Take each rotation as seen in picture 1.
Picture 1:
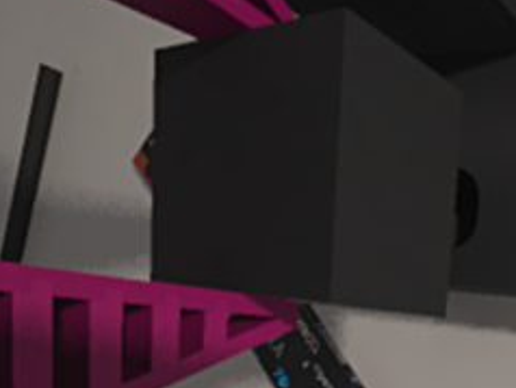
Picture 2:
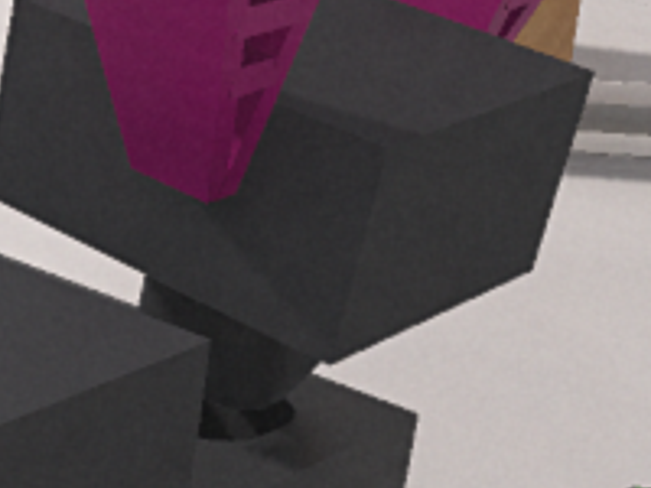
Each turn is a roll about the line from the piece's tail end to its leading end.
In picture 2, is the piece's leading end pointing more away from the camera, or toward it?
Away

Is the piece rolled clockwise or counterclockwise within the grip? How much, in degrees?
0°
